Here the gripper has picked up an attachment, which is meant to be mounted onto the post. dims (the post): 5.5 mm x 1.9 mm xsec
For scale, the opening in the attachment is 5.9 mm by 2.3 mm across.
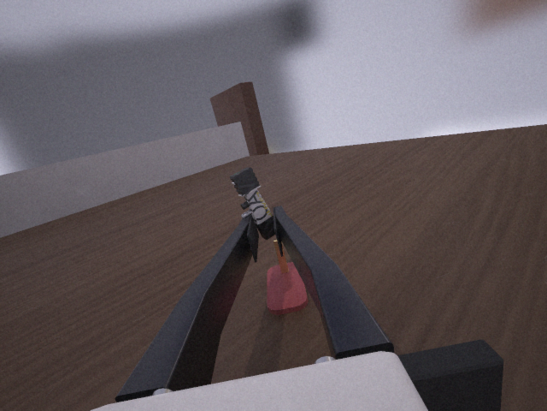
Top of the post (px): (277, 239)
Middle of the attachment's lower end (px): (271, 234)
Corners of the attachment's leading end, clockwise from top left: (261, 237), (275, 228), (280, 231), (266, 240)
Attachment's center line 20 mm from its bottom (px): (258, 209)
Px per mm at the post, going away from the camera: 0.6
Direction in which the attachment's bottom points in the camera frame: [0.40, 0.86, 0.32]
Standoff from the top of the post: 3.6 mm
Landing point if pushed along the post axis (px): (272, 239)
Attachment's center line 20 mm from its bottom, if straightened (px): (264, 207)
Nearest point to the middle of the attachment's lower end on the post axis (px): (275, 235)
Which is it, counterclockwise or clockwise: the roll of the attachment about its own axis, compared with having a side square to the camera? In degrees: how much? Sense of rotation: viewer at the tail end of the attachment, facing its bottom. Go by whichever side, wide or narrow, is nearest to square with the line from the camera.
Hard to tell from this view: probably between 7° counterclockwise and 35° counterclockwise. I'd look again from closer, or from another side.
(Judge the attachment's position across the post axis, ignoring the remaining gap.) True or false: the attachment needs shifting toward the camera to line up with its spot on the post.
True
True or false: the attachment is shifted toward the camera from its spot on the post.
False
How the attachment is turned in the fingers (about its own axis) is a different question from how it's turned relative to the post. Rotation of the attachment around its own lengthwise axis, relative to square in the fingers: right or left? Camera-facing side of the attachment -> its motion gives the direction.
Right
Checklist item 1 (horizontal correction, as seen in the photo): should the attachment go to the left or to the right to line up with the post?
Right
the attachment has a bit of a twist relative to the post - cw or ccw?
ccw
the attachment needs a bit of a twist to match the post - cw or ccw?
cw
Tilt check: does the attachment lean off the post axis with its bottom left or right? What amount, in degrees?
11° right
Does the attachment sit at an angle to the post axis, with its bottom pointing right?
Yes
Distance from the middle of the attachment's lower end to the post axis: 4.3 mm
